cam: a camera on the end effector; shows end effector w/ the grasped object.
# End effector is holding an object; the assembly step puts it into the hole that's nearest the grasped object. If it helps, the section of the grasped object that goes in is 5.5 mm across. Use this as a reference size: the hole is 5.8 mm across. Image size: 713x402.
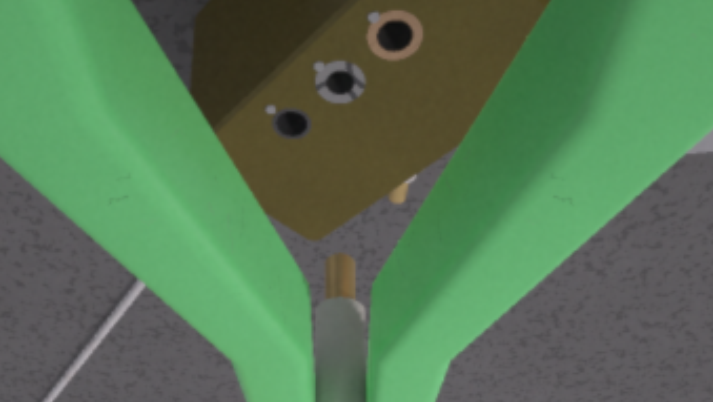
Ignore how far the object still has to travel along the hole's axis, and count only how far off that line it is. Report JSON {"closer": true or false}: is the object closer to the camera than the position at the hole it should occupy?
{"closer": true}
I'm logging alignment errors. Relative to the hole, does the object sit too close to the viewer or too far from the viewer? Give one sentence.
It sits too close to the viewer.
